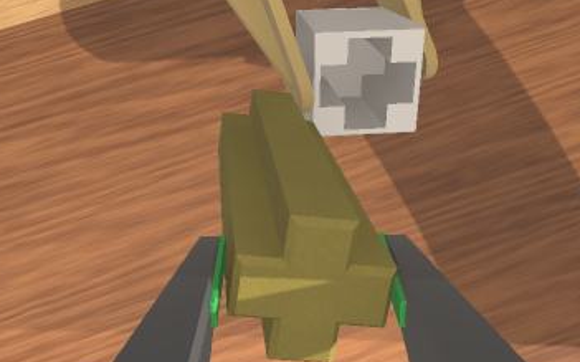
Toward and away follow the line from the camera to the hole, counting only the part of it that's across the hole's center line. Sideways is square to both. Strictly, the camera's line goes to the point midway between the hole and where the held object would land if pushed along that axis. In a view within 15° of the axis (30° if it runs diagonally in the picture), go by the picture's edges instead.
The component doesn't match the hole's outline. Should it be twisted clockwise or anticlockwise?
anticlockwise

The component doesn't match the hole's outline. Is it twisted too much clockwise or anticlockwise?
clockwise

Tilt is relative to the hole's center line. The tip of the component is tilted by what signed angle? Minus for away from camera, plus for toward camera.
-5.9°

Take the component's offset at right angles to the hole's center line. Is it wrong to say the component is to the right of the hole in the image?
Yes

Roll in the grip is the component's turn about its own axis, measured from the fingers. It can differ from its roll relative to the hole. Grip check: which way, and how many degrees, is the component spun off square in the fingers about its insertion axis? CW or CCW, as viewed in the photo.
CW 9.6°
